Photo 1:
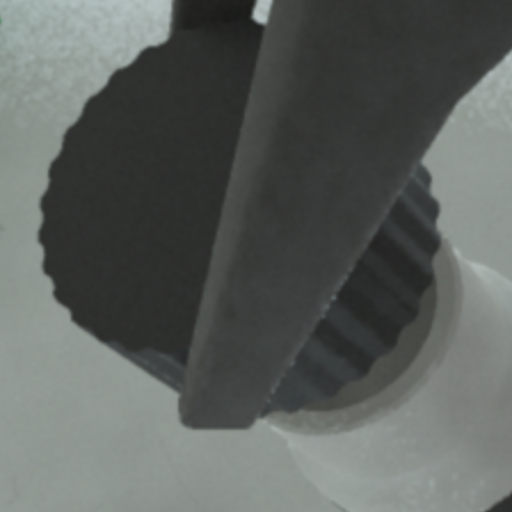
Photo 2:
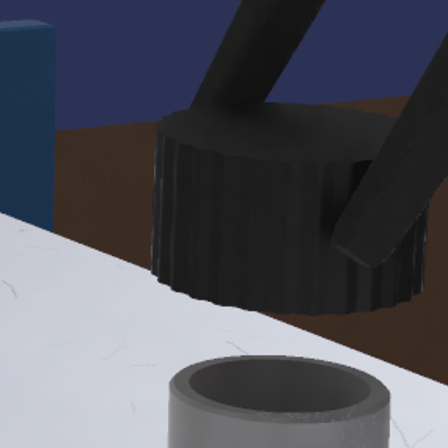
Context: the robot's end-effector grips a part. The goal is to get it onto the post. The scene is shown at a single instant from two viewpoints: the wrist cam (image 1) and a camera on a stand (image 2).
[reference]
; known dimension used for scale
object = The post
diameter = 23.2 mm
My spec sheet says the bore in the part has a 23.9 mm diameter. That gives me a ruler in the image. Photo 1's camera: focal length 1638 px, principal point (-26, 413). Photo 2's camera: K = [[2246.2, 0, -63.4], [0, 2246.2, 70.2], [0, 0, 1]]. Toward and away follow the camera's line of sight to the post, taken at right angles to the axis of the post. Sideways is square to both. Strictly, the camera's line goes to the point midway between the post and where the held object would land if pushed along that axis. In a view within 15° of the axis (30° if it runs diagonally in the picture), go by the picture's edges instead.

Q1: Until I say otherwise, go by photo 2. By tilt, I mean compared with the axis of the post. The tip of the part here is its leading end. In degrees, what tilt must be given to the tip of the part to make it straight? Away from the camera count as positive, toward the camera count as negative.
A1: -2°
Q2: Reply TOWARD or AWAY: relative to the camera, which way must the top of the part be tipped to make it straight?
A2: AWAY
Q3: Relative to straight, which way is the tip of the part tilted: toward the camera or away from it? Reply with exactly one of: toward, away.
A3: away
